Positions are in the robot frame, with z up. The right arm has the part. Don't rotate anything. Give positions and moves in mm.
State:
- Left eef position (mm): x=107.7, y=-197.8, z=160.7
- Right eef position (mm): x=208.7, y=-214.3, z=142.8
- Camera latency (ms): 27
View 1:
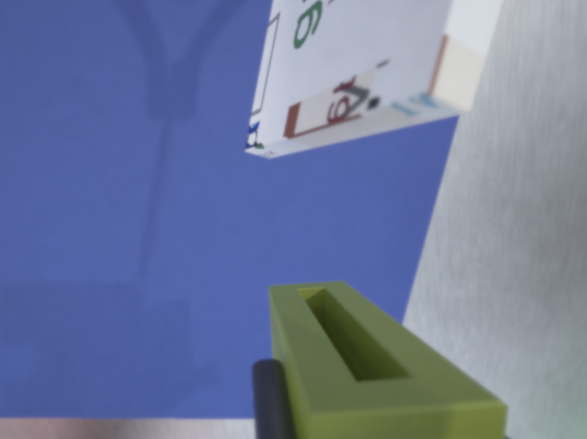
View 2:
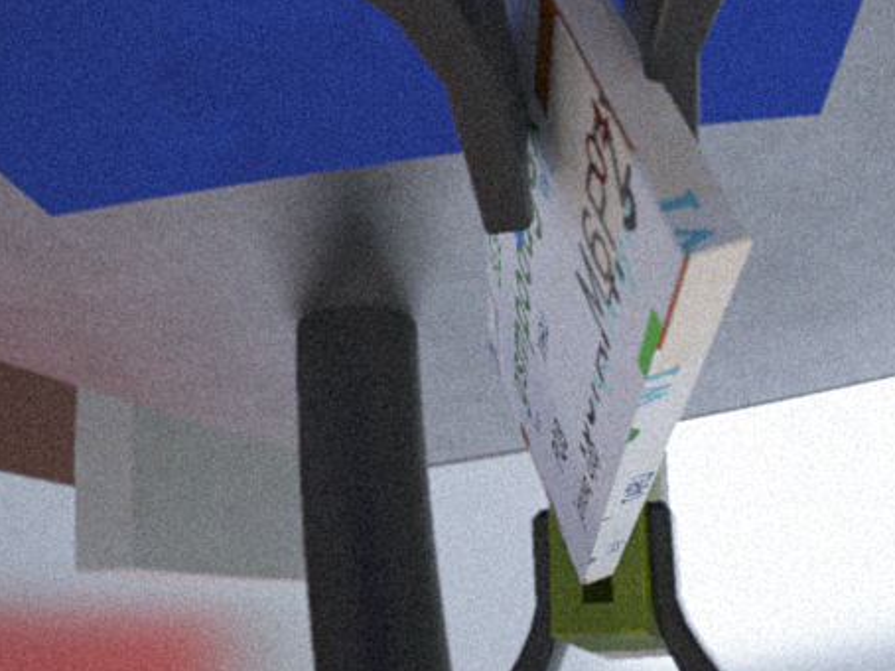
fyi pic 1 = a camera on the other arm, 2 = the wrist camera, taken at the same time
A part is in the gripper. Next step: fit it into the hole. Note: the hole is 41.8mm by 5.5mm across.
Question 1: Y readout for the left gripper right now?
-197.8
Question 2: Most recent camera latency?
27 ms
